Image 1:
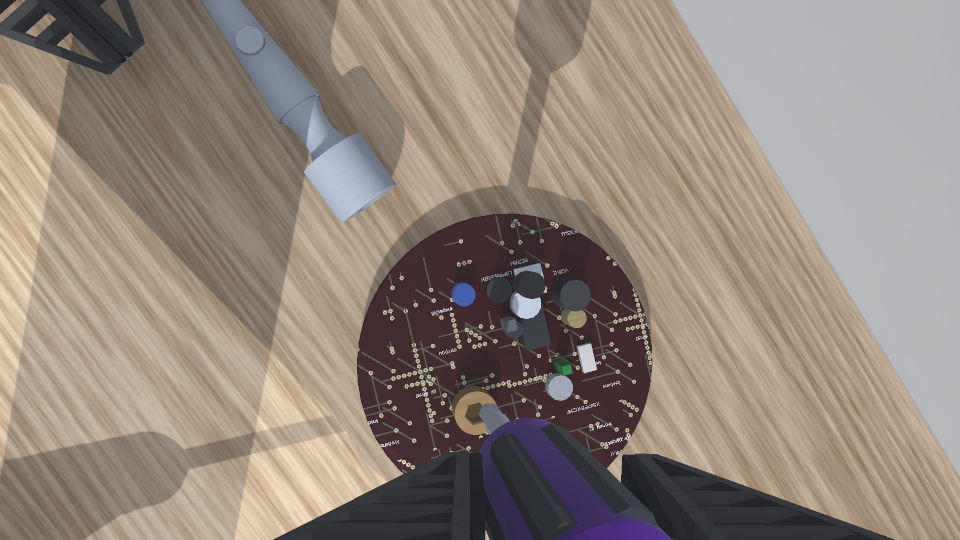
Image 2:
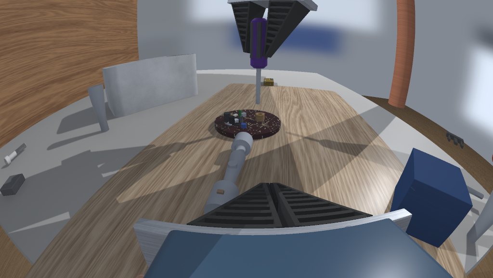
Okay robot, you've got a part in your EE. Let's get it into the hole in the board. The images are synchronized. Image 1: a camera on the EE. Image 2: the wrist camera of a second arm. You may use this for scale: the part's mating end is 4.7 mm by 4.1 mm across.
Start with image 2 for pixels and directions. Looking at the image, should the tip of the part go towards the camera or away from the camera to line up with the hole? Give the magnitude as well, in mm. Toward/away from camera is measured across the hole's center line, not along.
Away, 1.2 mm
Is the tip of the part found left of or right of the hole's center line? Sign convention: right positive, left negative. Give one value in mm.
-2.7
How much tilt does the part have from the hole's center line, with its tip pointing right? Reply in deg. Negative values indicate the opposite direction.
0.0
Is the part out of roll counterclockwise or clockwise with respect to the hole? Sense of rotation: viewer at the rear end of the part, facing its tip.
Clockwise
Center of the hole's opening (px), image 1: (476, 413)
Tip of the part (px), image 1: (489, 412)
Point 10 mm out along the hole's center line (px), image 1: (482, 423)
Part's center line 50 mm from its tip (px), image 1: (541, 492)
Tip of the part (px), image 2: (257, 103)
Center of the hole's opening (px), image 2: (260, 113)
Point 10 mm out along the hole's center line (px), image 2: (260, 104)
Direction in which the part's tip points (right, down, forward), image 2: [-0.01, 0.89, 0.45]
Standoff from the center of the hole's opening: 11.6 mm
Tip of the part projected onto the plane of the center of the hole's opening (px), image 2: (257, 114)
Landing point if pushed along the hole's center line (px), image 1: (481, 401)
